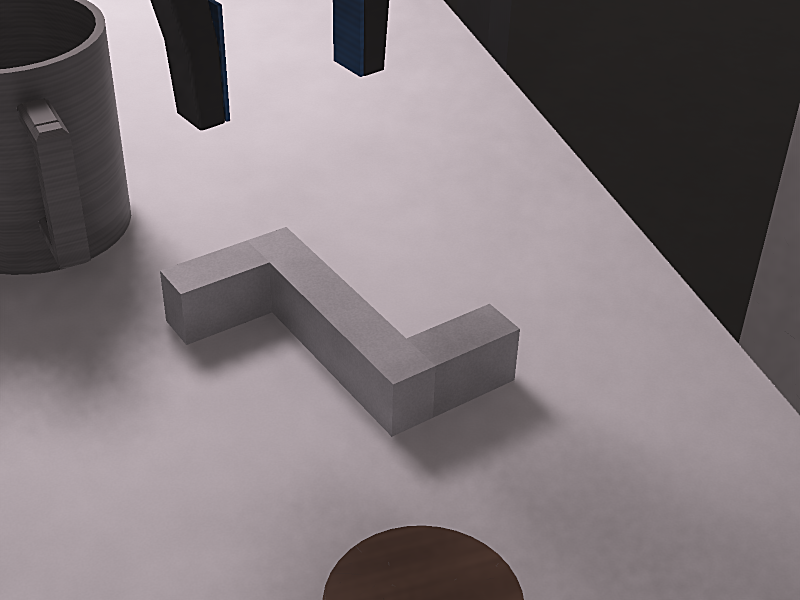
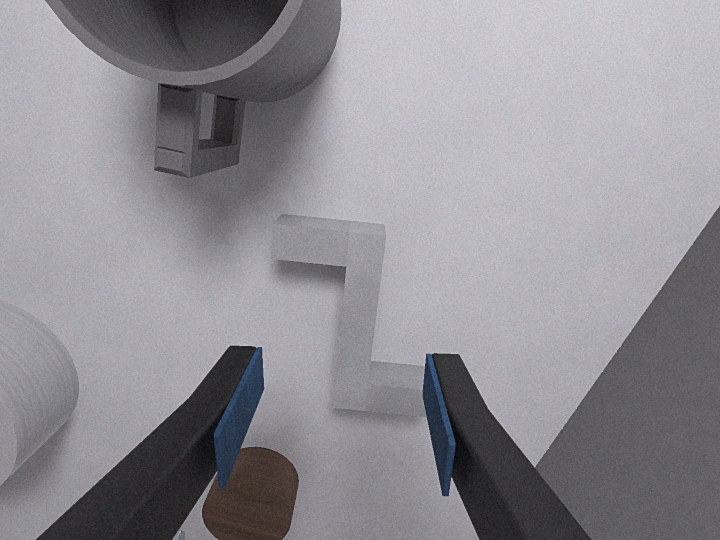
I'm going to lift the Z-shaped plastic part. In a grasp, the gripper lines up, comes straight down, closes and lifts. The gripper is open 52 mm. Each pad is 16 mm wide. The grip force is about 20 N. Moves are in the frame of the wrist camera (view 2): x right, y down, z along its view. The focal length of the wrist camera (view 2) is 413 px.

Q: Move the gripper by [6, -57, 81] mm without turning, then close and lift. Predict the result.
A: A finger hits the Z-shaped plastic part on the way in.

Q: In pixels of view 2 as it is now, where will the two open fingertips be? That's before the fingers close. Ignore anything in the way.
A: [310, 221] and [410, 225]

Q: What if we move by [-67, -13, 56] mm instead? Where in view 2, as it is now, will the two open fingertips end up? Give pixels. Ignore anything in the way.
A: [146, 310] and [259, 314]

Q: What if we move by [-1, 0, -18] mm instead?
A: [245, 383] and [430, 390]
